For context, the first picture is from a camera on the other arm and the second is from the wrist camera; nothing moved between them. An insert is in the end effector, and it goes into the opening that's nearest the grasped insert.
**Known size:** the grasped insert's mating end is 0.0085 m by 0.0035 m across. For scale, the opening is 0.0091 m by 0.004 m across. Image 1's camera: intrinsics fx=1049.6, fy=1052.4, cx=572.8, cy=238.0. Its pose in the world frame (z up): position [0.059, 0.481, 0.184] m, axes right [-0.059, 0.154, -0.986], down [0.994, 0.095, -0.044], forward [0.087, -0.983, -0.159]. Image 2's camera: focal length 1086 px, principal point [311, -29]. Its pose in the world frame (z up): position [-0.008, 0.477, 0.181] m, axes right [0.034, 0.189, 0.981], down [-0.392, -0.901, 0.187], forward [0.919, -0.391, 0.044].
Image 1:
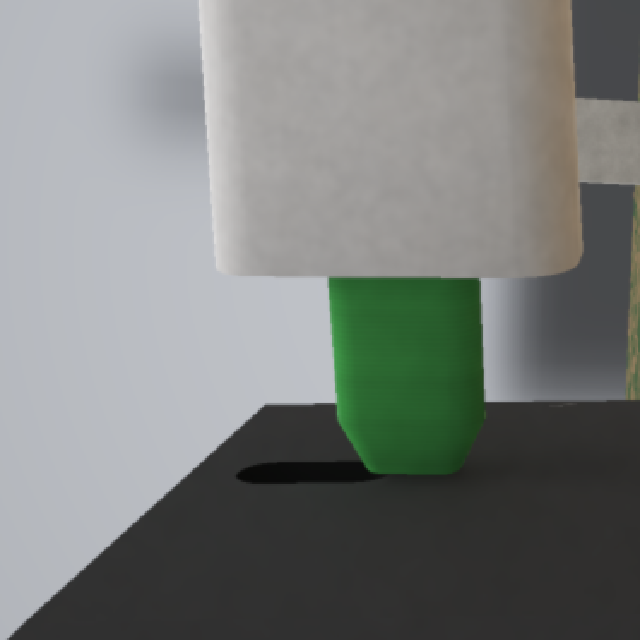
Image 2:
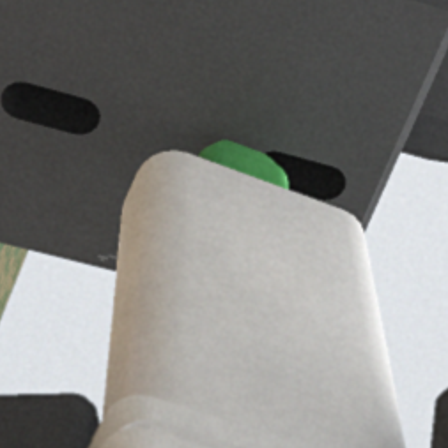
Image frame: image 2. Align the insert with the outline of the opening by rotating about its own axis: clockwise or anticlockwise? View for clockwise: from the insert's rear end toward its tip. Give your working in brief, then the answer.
Across its tip, its midline runs from [213, 147] to [268, 167]
Matched to the opening, that would run from [212, 149] to [269, 164]
So it's rolled about 6° clockwise
Answer: Anticlockwise
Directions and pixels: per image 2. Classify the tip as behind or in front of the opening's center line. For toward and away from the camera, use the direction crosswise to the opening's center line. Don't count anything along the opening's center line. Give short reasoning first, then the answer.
Image 2: tip at [241, 157], opening at [299, 176]
Image 1: tip at [414, 465], opening at [315, 471]
Let g be the gap along the axis, d the offset away from image 2's camera, and s the offset to the right in image 2
s ≈ -5.4 mm
In image 2 it looks -1.9 mm out along the axis: 0.57 g + 0.82 d + 0.04 s = -1.9
In image 1 it looks -0.1 mm out along the axis: 0.95 g + 0.3 d - 0.02 s = -0.1
Solving: g = 0.6 mm, d = -2.4 mm
Answer: In front
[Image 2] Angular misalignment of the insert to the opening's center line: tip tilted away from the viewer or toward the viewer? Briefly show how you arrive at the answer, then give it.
If it were straight, the insert would be seen about 34° from end-on
It's seen about 27° from end-on
Its rear end leans 34 - 27 = 7° toward the viewer, so its tip points away from the viewer
Answer: Away
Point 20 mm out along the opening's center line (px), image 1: [303, 127]
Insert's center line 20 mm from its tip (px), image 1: [395, 118]
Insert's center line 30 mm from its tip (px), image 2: [252, 364]
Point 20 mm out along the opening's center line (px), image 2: [305, 325]
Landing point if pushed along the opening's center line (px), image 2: [241, 154]
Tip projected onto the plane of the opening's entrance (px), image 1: [414, 474]
